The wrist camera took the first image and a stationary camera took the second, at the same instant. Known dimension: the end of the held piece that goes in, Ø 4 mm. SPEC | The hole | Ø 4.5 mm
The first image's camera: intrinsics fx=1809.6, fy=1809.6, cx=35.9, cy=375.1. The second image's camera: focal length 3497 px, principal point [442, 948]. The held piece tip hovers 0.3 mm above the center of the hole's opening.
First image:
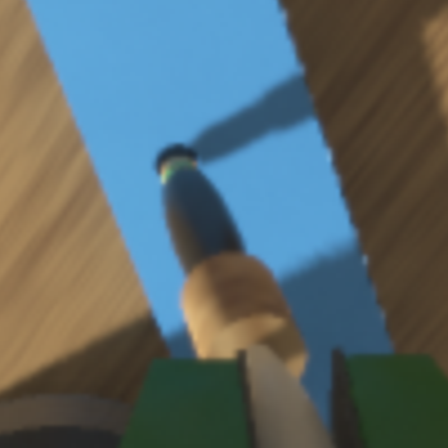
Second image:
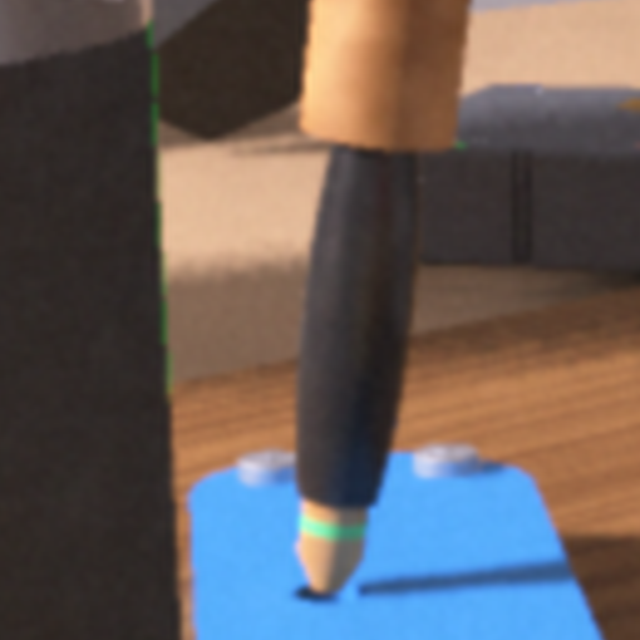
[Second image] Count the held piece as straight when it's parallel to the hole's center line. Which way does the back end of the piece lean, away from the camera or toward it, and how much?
Toward the camera, 2 degrees.
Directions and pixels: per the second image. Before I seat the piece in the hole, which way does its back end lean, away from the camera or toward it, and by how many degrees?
Toward the camera, by 2 degrees.
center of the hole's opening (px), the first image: [176, 163]
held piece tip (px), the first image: [175, 165]
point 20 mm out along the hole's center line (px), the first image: [184, 258]
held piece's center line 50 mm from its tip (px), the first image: [287, 436]
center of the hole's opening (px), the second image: [329, 592]
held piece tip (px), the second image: [327, 587]
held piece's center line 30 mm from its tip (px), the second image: [383, 81]
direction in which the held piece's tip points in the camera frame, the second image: [-0.12, 0.91, 0.39]
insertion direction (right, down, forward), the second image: [0.02, 0.93, 0.36]
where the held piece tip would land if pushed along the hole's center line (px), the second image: [327, 592]
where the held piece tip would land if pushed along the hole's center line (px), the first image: [175, 164]
